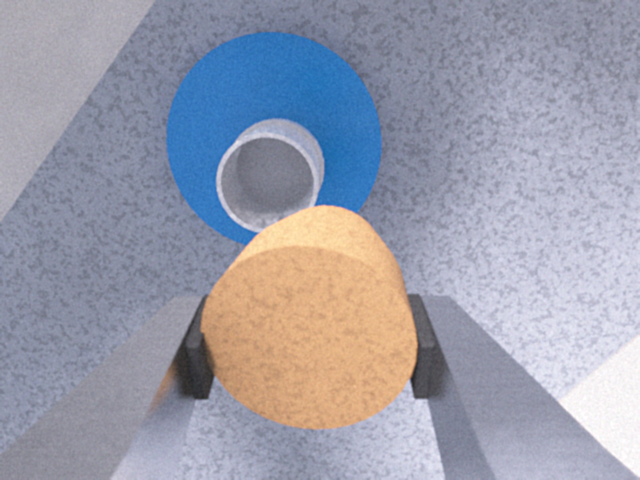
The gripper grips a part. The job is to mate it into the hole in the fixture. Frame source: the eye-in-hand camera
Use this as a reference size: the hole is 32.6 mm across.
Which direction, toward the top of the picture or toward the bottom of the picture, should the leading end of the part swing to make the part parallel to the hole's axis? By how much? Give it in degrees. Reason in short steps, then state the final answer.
Leading end at (327, 259)
30 mm back along its center line: (308, 338)
If it were straight, that would be at (328, 323)
The difference has a component of 15.9 px toward the bottom of the picture
At about 5.64 px/mm, that's 15.9 / 5.64 = 2.8 mm
Its tail end leans asin(2.8 / 30) = 5° that way, so its leading end points toward the top of the picture
Answer: down, 5°
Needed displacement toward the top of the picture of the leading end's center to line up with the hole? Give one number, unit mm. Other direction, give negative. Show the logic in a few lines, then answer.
Leading end at (327, 259), hole at (267, 184)
Gap along the axis ≈ 69.4 mm
Pushed straight in, it lands at (325, 192)
Its miss has a component of 7.7 px toward the bottom of the picture
Scale that way ≈ 2.81 px/mm
Offset = 7.7 / 2.81 = 2.7 mm
Answer: 2.7
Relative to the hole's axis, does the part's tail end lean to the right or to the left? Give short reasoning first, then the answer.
Leading end at (327, 259)
30 mm back along its center line: (308, 338)
If it were straight, that would be at (328, 323)
The difference has a component of 20.6 px to the left
At about 6.29 px/mm, that's 20.6 / 6.29 = 3.3 mm
Its tail end leans asin(3.3 / 30) = 6° that way, so its leading end points to the right
Answer: left
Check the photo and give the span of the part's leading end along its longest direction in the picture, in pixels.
113 px
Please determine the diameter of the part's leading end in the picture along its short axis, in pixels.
101 px
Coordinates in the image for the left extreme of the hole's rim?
(221, 184)
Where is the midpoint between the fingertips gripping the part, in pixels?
(312, 319)
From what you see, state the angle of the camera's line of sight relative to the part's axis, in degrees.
26°
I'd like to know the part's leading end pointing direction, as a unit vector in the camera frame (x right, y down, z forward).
[0.11, -0.39, 0.91]
